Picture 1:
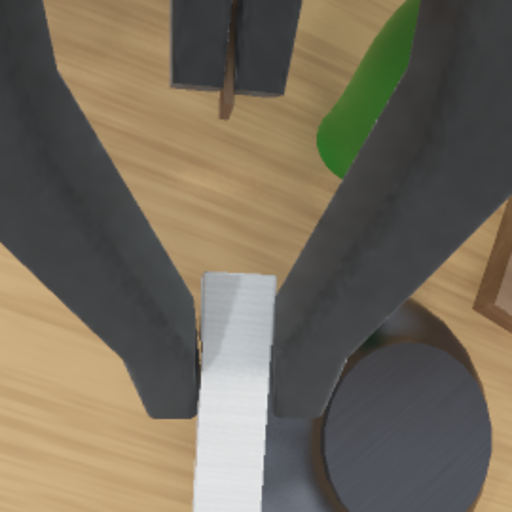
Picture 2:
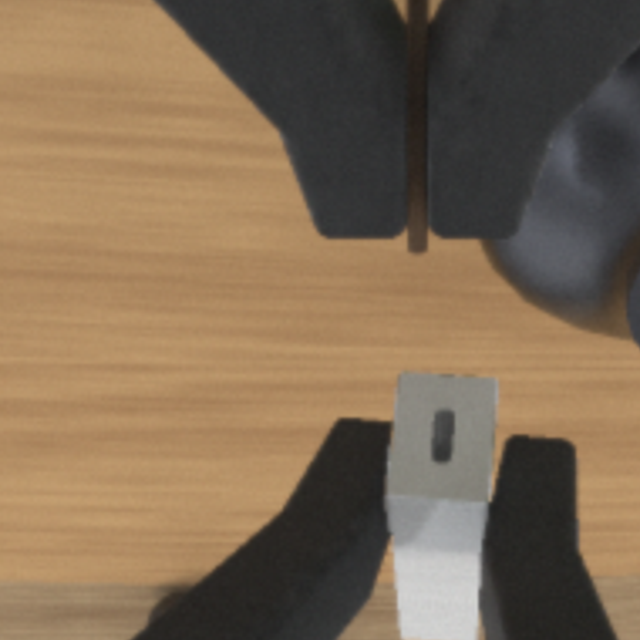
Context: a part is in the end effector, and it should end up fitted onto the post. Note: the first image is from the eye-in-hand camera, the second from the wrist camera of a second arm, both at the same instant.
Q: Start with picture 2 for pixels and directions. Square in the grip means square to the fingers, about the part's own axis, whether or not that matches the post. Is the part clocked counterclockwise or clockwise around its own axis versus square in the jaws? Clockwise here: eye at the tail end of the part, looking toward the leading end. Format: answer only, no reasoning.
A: Clockwise

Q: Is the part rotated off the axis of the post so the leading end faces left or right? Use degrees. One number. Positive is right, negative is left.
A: -1

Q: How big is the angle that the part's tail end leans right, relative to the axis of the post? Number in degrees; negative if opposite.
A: 1

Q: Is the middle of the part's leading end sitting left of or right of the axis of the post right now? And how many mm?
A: Right, 2.9 mm

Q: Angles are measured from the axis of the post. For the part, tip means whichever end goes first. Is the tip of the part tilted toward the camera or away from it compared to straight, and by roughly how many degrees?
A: Toward the camera, 17°

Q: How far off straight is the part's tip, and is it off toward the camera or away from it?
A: 17°, toward the camera

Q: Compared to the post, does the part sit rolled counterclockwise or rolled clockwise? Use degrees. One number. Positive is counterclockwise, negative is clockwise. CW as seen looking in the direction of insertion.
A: 6

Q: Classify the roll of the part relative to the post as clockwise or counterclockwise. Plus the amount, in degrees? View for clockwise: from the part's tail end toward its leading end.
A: Counterclockwise, 6°
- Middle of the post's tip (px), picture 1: (226, 111)
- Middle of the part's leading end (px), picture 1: (237, 274)
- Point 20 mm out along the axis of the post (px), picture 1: (223, 211)
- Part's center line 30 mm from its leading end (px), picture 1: (228, 447)
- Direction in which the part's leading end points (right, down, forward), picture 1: [0.05, -0.99, -0.09]
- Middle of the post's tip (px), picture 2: (417, 233)
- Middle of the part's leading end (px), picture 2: (442, 435)
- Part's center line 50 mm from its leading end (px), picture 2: (443, 582)
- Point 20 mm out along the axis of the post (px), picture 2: (417, 372)
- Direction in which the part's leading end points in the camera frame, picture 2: [-0.02, -0.59, -0.81]
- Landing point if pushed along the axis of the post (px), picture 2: (446, 228)
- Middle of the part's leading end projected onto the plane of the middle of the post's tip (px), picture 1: (241, 115)
